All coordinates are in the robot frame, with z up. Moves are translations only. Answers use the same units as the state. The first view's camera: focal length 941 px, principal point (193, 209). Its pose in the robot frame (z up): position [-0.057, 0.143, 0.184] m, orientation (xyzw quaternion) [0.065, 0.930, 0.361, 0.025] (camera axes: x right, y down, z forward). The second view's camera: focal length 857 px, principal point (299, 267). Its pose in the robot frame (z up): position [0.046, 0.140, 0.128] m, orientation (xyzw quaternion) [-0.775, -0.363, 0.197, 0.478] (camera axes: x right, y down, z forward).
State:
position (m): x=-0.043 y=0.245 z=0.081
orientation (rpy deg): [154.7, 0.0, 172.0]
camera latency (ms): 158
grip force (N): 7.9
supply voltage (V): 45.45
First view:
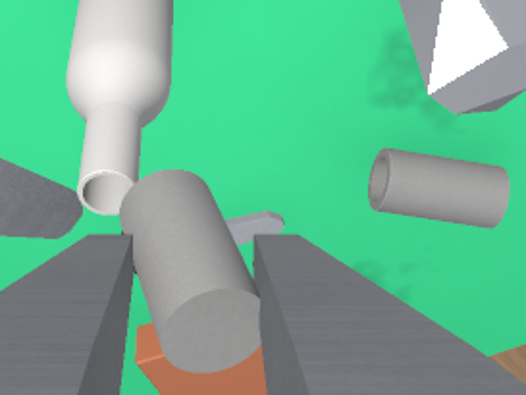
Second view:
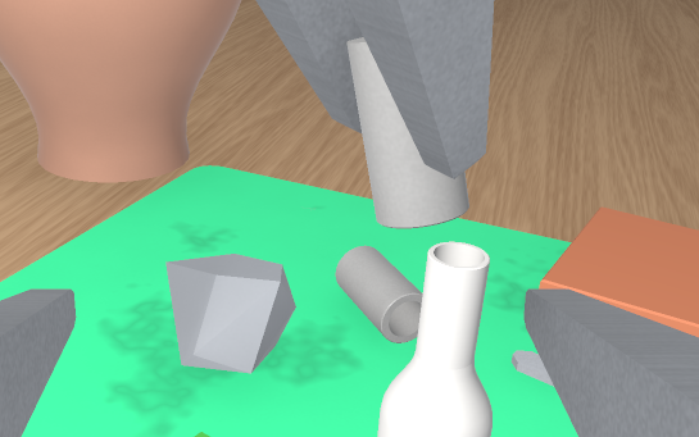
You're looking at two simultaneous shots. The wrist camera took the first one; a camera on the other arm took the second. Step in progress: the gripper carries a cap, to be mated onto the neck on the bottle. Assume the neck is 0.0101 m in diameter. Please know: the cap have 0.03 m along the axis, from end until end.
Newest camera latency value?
158 ms
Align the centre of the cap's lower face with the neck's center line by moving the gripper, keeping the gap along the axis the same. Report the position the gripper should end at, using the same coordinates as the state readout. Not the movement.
x=-0.033 y=0.243 z=0.081
